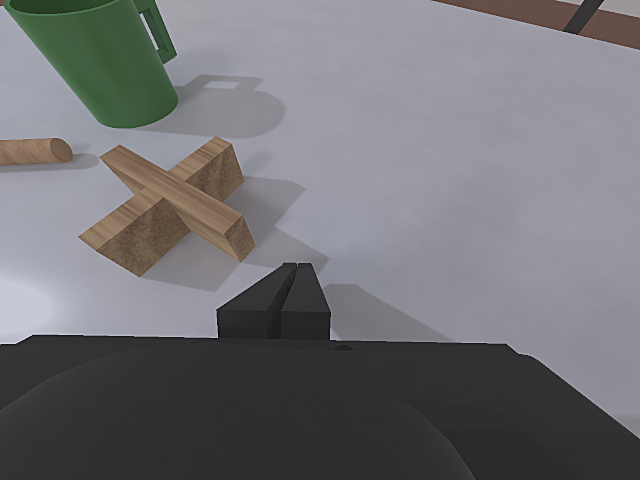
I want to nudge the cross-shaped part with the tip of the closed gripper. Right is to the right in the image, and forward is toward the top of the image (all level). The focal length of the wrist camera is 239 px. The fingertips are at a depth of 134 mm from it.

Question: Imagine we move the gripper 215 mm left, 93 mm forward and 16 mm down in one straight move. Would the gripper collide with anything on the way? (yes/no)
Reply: yes

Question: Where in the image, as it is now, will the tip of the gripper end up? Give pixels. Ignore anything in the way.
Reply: (32, 171)

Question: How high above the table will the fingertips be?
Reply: -2 mm

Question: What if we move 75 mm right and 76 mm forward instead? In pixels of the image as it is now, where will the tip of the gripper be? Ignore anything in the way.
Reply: (405, 180)

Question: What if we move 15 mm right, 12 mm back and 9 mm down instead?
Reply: (322, 303)
